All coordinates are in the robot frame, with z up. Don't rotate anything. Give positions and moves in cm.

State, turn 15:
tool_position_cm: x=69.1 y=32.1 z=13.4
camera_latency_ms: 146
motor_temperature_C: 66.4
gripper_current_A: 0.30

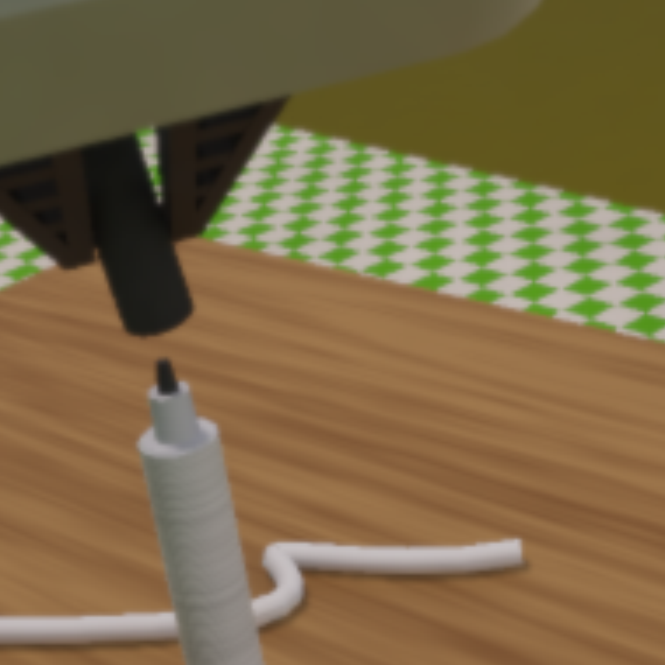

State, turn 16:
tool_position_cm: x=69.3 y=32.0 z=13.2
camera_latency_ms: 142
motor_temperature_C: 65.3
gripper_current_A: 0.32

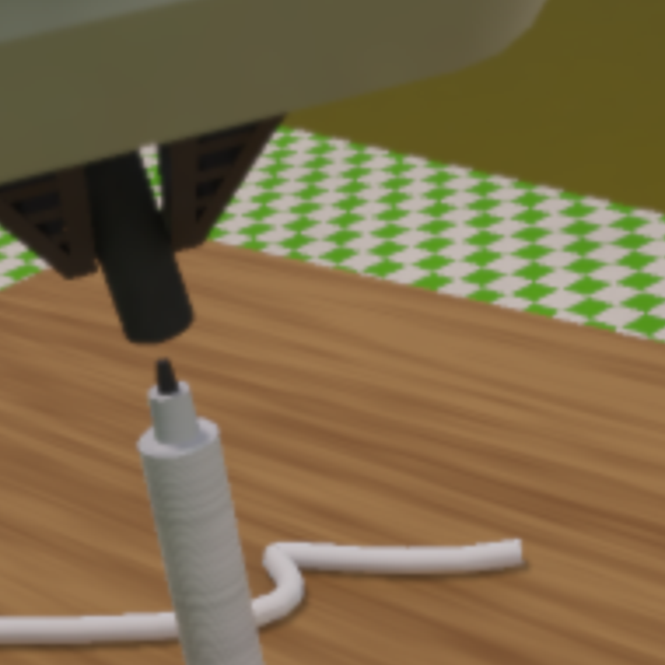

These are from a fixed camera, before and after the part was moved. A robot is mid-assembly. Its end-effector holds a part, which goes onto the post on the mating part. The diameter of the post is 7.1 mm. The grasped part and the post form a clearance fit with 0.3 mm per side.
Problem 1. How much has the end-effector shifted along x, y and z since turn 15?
x=0.2 y=-0.1 z=-0.2
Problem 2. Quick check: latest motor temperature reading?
65.3 C
